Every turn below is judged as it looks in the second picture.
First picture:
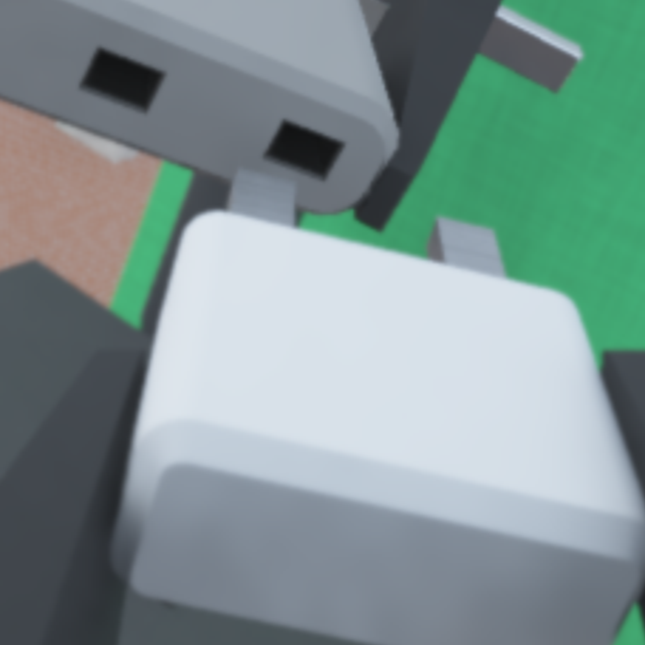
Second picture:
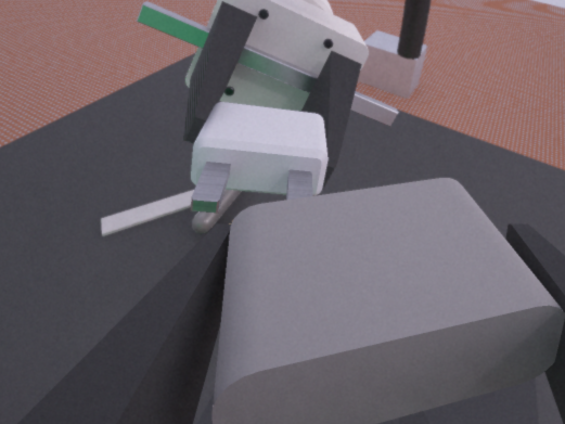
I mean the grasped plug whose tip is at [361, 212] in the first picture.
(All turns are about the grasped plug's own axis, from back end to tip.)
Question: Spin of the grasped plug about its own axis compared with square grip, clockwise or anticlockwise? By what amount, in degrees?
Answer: 16° anticlockwise
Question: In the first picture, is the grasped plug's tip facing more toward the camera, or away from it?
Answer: away
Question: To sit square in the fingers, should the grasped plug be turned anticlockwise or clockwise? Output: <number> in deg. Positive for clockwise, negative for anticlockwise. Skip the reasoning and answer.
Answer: 16
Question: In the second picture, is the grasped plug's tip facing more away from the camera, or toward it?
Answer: toward
